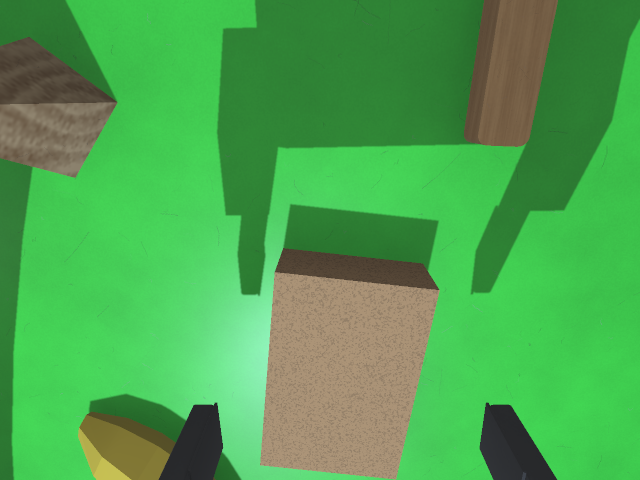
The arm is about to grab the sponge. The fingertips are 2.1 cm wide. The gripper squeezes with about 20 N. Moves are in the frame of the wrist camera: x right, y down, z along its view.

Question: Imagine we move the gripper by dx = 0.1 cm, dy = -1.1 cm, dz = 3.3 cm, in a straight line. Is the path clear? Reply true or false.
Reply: true

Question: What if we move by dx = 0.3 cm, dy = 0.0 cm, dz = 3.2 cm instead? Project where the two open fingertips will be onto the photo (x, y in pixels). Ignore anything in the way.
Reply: [245, 390] and [457, 390]

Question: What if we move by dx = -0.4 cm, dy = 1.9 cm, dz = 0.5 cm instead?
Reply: [212, 469] and [464, 470]

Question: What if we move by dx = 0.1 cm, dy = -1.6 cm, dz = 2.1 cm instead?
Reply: [236, 362] and [463, 361]

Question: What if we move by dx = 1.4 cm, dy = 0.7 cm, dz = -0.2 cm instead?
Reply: [257, 448] and [524, 449]

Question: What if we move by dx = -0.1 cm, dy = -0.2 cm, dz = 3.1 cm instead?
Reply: [237, 386] and [450, 385]

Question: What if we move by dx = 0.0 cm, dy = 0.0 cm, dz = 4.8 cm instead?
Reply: [246, 377] and [439, 377]
